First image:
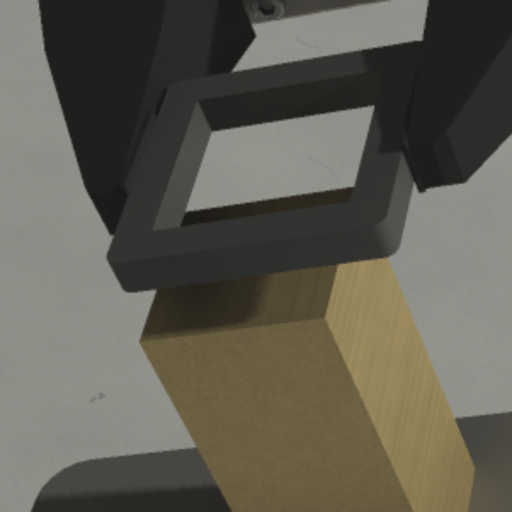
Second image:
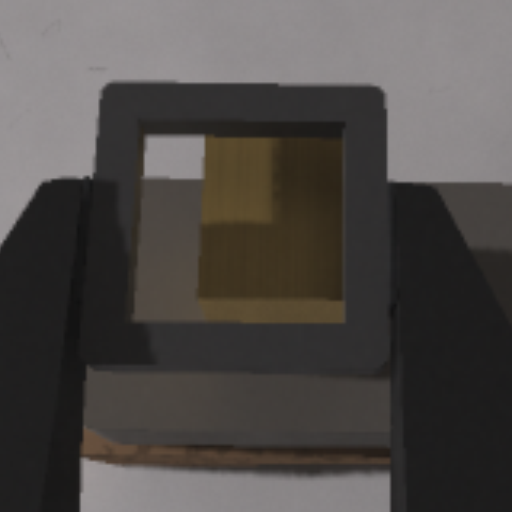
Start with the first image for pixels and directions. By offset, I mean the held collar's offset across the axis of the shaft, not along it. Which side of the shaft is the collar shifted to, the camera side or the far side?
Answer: The far side, 2 mm.

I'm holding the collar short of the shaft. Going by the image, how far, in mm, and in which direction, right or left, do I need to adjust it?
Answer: 8 mm, left
